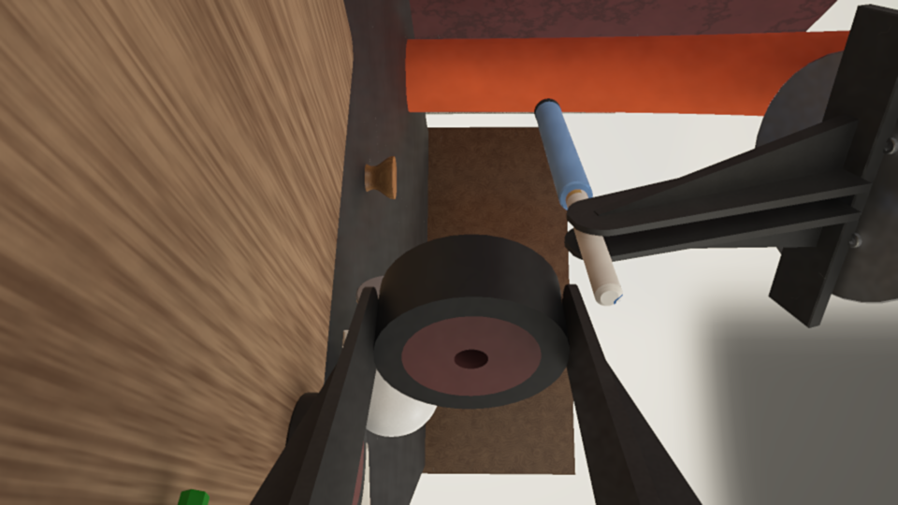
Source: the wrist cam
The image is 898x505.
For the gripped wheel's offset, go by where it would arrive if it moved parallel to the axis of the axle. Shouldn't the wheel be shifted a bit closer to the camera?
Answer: No
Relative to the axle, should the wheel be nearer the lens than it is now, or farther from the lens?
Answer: Farther
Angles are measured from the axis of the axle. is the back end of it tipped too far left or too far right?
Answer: left
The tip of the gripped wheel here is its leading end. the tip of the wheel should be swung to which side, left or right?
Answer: left
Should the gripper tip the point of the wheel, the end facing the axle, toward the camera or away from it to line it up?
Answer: Away from it
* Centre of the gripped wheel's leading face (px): (469, 295)
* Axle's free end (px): (609, 298)
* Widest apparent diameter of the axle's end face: 19 px
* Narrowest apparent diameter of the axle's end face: 14 px
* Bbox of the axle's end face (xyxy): [600, 290, 619, 305]
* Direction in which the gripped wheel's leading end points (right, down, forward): [0.00, -0.72, 0.69]
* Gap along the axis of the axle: 5.1 mm
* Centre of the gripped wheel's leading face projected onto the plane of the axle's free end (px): (469, 283)
